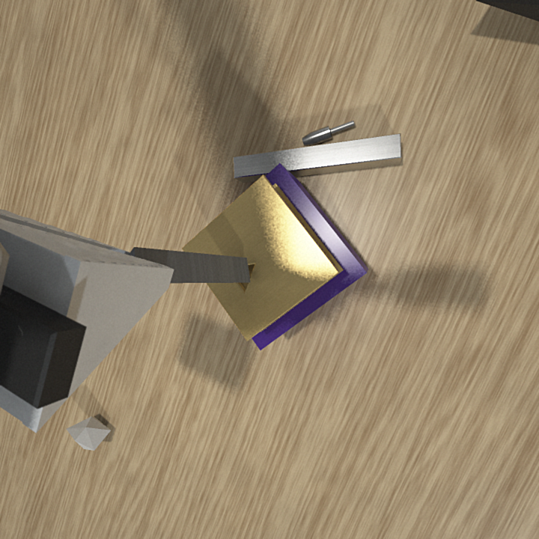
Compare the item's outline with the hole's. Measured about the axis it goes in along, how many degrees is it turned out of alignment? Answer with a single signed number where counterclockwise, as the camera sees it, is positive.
+34 degrees

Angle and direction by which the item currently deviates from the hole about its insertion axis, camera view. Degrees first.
34° counterclockwise

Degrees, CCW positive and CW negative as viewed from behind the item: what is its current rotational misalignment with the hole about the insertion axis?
34°

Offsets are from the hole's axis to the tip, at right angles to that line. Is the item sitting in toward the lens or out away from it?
in

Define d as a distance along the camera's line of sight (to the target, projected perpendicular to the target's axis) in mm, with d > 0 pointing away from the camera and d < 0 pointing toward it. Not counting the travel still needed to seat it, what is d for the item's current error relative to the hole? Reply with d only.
-3.2

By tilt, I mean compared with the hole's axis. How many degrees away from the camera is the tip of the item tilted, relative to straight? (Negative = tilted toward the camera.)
-15°

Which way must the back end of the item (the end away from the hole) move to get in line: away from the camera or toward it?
Toward it

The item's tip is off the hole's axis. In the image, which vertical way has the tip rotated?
Down

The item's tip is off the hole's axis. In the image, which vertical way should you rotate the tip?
Up

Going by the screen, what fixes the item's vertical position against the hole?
Bring it lower

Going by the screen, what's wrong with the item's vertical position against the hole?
It's high
